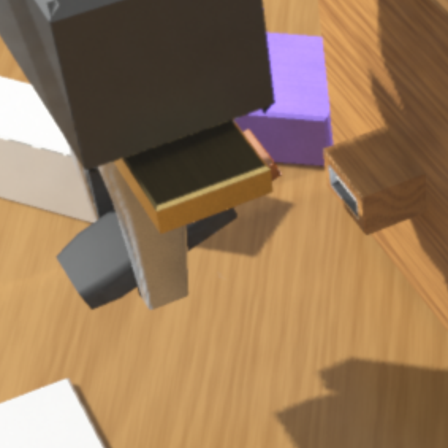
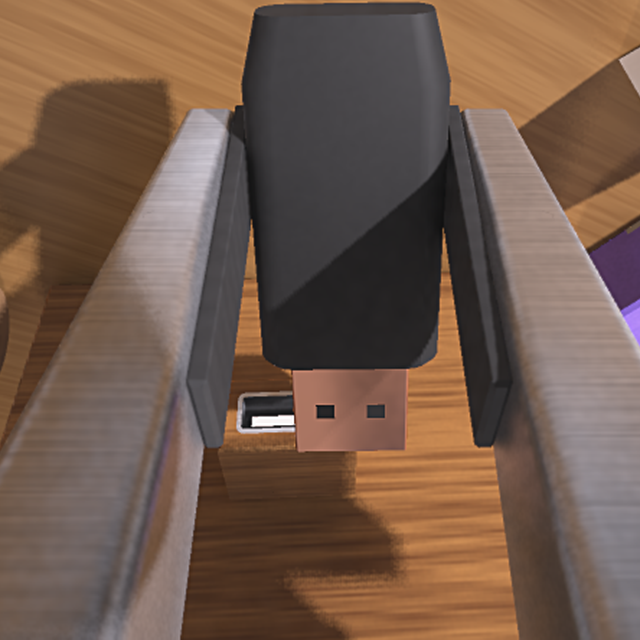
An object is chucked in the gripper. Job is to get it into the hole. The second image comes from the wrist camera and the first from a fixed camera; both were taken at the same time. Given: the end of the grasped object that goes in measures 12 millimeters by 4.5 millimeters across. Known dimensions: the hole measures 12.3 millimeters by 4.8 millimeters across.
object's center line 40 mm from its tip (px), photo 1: (101, 264)
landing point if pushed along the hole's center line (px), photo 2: (350, 488)
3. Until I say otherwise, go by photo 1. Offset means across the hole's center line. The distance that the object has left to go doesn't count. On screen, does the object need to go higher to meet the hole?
No
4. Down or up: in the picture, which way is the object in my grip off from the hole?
up
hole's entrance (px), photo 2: (287, 411)
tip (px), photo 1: (265, 151)
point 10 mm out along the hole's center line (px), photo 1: (300, 208)
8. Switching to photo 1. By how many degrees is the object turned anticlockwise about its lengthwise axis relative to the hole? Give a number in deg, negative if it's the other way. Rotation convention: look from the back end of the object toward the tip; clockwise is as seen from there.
-2
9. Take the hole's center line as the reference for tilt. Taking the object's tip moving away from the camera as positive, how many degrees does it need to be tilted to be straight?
13°
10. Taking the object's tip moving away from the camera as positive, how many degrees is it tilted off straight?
-13°
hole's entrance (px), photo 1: (343, 192)
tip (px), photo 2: (351, 437)
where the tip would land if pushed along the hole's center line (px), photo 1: (322, 130)
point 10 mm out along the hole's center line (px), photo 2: (283, 370)
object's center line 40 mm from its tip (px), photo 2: (345, 85)
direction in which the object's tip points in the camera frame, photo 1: [0.80, -0.58, 0.13]
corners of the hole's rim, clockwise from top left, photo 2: (242, 397), (332, 393), (334, 425), (240, 429)
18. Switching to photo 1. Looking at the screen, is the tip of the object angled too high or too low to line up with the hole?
Too high
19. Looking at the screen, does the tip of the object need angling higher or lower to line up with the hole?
Lower
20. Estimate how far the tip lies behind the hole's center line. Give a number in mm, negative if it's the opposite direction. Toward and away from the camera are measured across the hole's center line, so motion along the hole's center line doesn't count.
-1.4
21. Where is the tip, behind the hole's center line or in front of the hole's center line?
in front
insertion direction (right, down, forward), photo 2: [0.00, 0.71, 0.70]
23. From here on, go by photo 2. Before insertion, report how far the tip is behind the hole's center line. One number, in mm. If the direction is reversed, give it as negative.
-11.1
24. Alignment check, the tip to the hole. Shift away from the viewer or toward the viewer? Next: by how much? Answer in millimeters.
away, 11.1 mm
